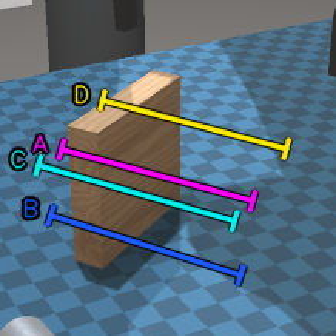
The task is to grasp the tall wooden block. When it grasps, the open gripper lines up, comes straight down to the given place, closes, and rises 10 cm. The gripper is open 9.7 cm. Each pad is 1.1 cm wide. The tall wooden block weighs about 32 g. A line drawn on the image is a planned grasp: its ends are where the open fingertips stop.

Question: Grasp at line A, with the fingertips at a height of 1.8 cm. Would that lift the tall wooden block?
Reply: Yes.
